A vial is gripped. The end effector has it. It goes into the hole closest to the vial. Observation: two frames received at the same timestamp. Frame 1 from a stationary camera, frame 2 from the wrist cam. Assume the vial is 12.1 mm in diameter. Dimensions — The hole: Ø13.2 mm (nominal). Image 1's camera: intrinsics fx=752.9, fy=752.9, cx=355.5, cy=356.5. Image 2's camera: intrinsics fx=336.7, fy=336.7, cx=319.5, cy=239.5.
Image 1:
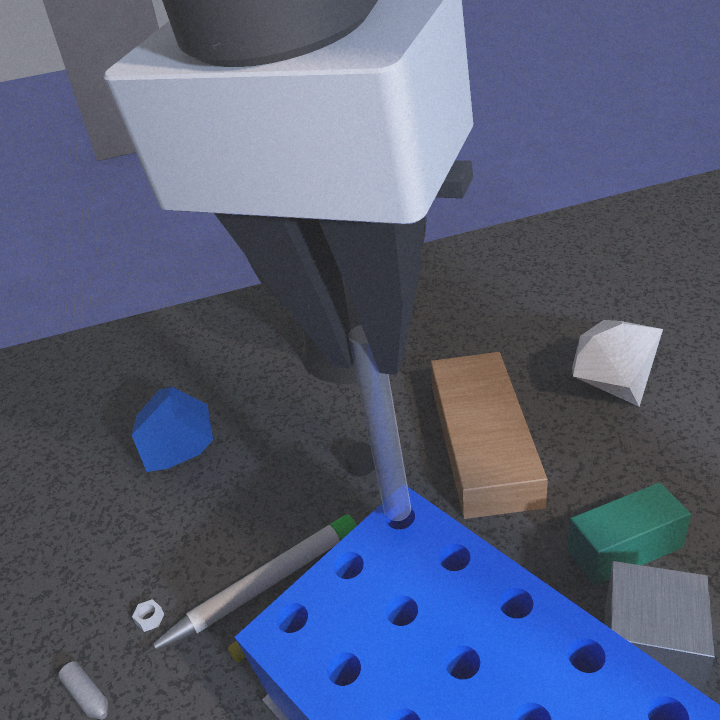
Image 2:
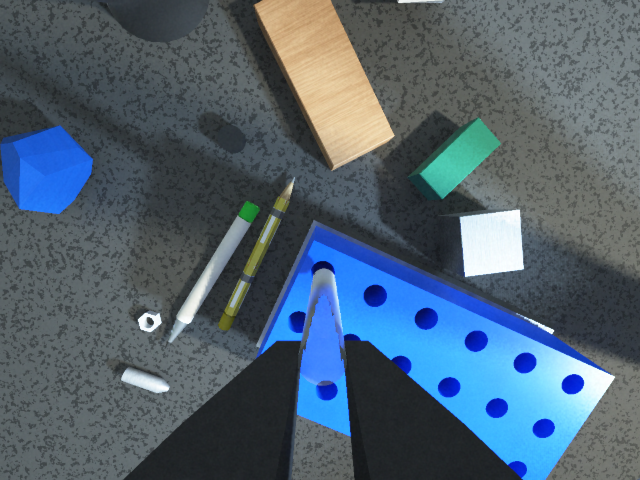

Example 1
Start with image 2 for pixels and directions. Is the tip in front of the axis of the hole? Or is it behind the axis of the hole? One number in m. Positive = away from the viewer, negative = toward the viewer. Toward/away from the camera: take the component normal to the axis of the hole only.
+0.002
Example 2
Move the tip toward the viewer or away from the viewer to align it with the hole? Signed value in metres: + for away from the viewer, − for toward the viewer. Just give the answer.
-0.002
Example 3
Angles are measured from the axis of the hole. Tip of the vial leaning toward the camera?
No
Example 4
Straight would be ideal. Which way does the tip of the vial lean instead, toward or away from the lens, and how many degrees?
Away from the lens, 5°
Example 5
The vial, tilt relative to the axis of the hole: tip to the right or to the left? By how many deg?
0 deg
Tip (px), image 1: [397, 511]
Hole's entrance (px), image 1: [400, 517]
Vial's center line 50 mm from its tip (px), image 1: [382, 427]
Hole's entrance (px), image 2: [322, 272]
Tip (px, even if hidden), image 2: [323, 279]
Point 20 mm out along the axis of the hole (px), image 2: [322, 283]
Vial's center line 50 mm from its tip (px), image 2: [323, 307]
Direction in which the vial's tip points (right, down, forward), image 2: [0.02, -0.09, 1.00]
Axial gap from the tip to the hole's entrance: 0.007 m
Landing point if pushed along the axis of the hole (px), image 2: [323, 275]
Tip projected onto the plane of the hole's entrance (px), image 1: [400, 520]
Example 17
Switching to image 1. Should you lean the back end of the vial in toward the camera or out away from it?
toward
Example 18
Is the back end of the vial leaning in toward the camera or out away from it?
away
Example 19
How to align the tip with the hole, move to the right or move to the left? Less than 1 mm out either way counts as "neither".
neither
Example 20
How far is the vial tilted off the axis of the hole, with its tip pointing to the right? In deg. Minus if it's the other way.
-2
